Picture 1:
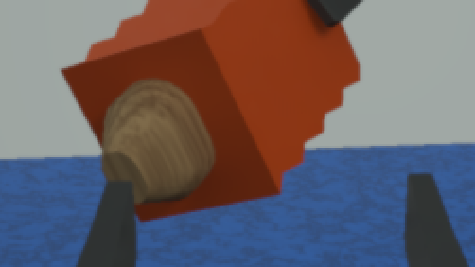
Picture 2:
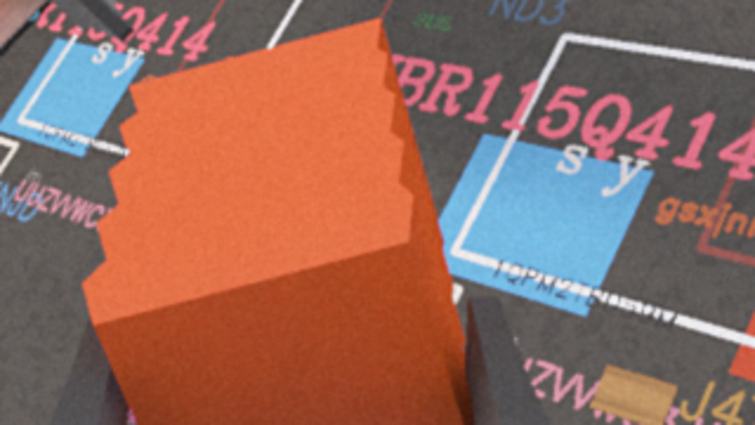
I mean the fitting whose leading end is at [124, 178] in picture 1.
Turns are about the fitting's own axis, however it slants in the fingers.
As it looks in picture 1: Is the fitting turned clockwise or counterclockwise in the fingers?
clockwise
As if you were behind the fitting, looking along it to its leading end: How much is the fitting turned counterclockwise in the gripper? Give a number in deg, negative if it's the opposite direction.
16
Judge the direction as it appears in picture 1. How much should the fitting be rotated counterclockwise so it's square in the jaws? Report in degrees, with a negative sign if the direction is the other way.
16
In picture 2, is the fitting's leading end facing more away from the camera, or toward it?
away
